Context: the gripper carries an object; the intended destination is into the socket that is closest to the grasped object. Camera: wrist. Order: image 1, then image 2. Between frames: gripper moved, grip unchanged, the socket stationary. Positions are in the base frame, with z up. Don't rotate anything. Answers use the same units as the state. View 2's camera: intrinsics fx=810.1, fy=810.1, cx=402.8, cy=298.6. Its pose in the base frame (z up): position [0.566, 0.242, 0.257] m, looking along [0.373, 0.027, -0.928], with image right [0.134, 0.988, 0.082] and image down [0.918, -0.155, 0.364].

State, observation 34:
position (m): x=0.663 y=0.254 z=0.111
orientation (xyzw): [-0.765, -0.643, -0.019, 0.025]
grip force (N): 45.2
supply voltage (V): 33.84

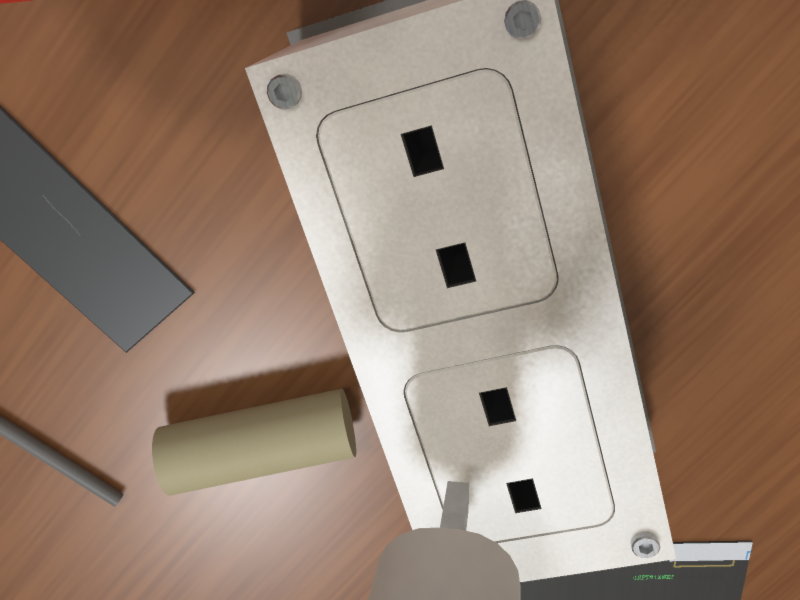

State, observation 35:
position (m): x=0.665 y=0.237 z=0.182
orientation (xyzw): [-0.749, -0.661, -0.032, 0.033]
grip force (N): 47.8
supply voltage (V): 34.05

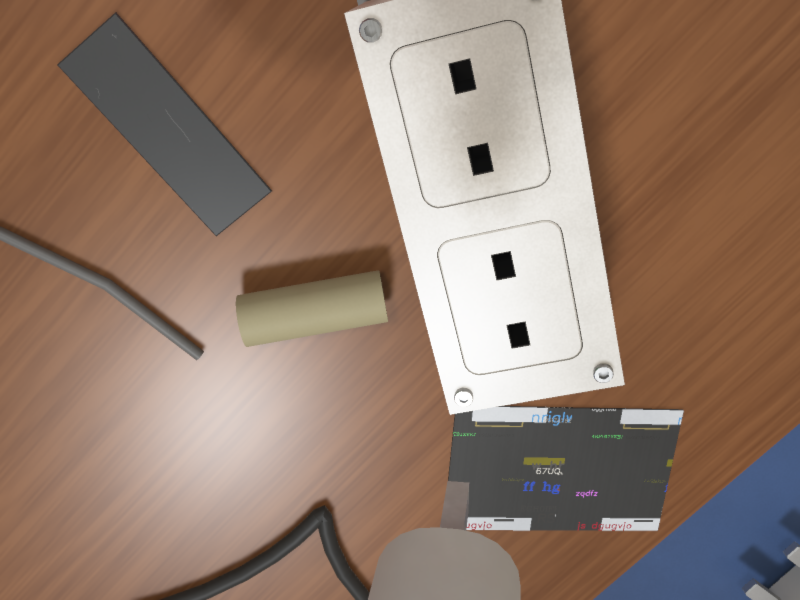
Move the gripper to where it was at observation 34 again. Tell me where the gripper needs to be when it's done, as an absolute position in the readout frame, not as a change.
x=0.663 y=0.254 z=0.111

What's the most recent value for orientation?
[-0.749, -0.661, -0.032, 0.033]
